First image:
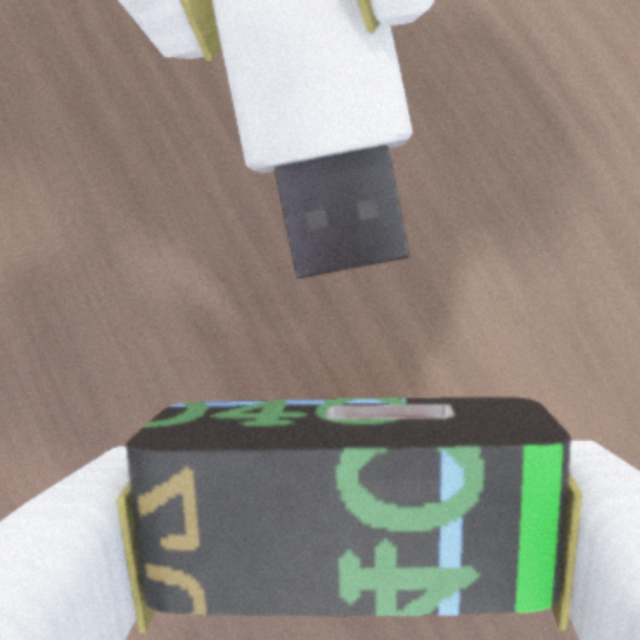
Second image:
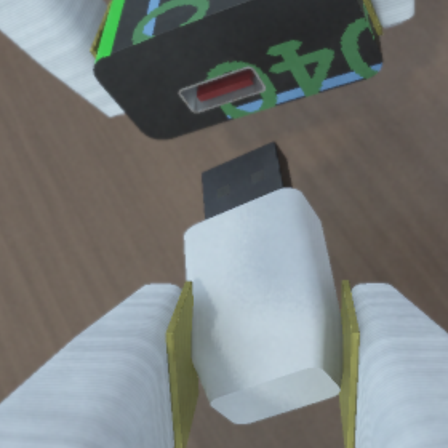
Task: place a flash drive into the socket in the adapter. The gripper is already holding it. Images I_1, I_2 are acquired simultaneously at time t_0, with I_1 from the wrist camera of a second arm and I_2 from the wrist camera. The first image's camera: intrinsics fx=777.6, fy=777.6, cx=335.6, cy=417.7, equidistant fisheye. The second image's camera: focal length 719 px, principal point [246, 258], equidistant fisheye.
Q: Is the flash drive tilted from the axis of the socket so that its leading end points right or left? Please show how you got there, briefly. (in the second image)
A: Leading end at [243, 165]
30 mm back along its center line: [268, 341]
If it were straight, that would be at [234, 354]
The difference has a component of 32.1 px right
At about 8.29 px/mm, that's 32.1 / 8.29 = 3.9 mm
Its back end leans asin(3.9 / 30) = 7° that way, so its leading end points left
Answer: left
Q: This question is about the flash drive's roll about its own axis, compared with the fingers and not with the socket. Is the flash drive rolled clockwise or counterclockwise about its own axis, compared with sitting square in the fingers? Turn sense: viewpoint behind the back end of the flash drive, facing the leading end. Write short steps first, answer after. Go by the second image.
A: Across its leading end, its midline runs from [207, 181] to [281, 149]
Square in the fingers, that would run from [202, 170] to [284, 161]
So it's rolled about 24° counterclockwise
Answer: counterclockwise
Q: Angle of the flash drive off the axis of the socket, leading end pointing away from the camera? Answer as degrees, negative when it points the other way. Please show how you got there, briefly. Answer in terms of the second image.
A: If it were straight, the flash drive would be seen about 50° from end-on
It's seen about 44° from end-on
Its back end leans 50 - 44 = 6° closer to the camera, so its leading end points farther from the camera
Answer: +6
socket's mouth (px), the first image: [389, 411]
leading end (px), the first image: [353, 266]
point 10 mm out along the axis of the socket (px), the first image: [388, 318]
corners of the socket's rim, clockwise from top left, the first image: [331, 407], [446, 405], [451, 416], [329, 418]
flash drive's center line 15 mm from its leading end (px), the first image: [325, 128]
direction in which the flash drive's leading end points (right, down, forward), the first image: [0.19, 0.95, 0.26]
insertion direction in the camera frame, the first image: [0.03, 0.97, 0.24]
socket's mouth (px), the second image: [221, 90]
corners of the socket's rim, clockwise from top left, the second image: [179, 91], [250, 67], [264, 89], [194, 111]
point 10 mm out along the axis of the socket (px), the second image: [217, 136]
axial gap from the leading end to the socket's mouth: 15.3 mm
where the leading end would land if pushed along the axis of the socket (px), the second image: [247, 92]
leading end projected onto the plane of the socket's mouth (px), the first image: [356, 407]
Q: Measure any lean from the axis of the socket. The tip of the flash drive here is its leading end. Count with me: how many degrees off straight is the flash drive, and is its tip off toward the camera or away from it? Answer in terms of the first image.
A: 2 degrees, away from the camera.
